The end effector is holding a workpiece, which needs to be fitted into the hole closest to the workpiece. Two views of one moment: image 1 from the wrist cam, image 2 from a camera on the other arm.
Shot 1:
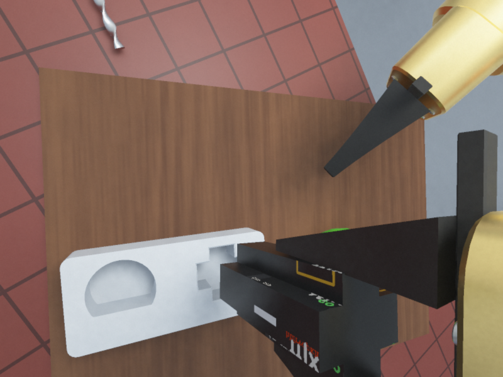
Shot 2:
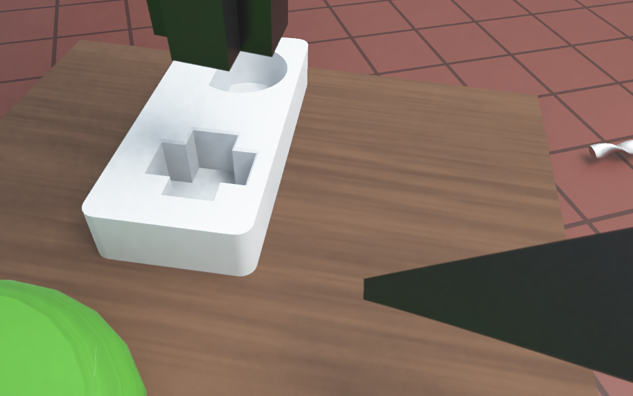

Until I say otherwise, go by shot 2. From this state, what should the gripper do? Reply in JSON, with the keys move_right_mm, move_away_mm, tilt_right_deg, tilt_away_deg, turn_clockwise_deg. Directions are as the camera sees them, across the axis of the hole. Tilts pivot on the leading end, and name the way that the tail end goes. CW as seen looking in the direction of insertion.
{"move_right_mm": -12.9, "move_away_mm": 4.4, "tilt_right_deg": 1, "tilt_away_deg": 7, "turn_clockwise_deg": -5}
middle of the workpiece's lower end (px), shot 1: (251, 276)
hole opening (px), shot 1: (223, 272)
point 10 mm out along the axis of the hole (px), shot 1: (227, 276)
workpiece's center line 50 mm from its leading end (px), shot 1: (311, 304)
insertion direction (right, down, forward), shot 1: [-0.38, 0.00, 0.92]
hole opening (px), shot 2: (201, 161)
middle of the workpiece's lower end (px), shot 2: (222, 29)
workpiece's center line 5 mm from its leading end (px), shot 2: (220, 15)
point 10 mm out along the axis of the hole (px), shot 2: (198, 141)
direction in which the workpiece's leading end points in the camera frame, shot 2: [-0.04, 0.61, 0.79]
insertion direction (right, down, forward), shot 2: [-0.03, 0.71, 0.70]
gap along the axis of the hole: 56.4 mm
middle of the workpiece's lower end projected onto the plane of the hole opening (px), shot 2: (236, 164)
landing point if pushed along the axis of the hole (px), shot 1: (222, 254)
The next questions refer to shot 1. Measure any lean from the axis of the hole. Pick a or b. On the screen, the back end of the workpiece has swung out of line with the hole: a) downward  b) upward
b
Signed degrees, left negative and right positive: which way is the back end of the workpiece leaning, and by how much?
+7°
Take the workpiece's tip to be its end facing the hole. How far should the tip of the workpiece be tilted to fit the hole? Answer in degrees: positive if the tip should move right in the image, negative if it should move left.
+7°
